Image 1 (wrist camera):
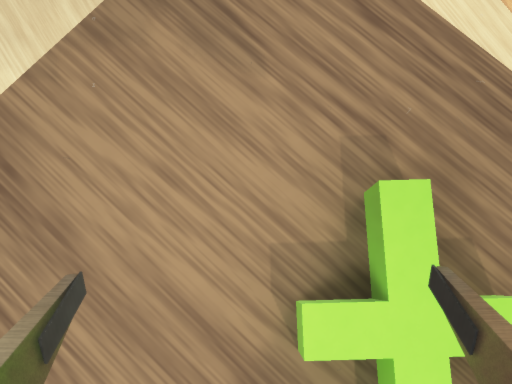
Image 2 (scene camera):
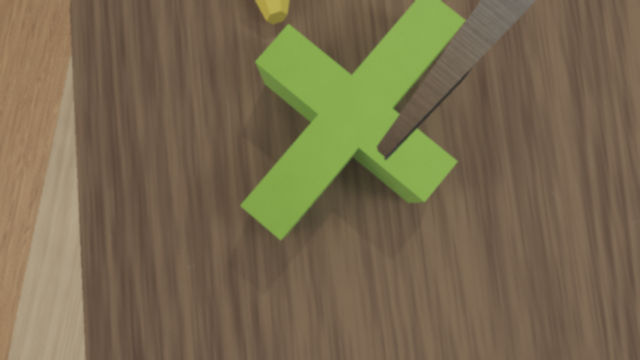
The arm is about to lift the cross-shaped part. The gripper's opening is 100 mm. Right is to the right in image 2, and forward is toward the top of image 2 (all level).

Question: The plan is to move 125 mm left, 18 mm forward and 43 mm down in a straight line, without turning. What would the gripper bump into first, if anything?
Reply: Nothing
